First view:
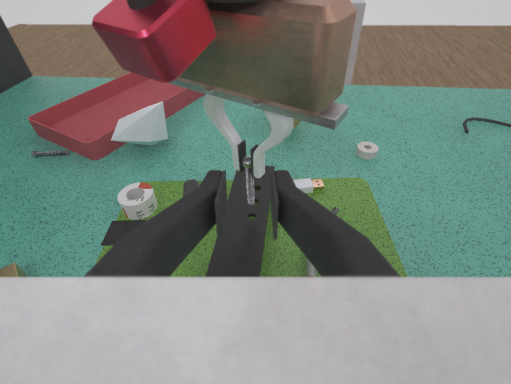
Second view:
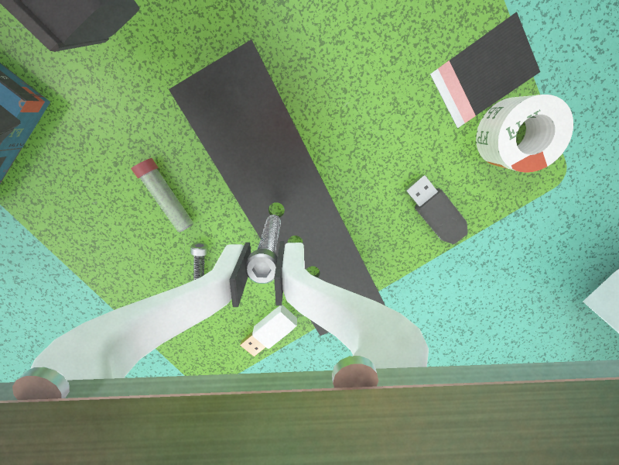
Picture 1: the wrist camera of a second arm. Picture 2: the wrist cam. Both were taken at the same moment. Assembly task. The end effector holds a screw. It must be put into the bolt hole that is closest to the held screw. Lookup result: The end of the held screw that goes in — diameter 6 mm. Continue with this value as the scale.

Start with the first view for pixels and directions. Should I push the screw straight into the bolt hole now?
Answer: Yes. It's lined up and straight, so push it straight in.
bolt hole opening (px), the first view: (251, 216)
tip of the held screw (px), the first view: (251, 202)
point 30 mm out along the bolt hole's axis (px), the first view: (250, 189)
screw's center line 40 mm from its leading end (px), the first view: (248, 162)
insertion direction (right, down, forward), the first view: [0.03, 0.74, 0.67]
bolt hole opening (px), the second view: (276, 210)
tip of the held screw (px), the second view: (273, 221)
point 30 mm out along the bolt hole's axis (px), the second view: (270, 233)
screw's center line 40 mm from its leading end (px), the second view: (262, 264)
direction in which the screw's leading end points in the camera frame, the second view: [-0.03, -0.34, 0.94]
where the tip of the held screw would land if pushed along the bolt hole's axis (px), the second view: (276, 210)
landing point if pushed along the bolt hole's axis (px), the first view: (251, 216)
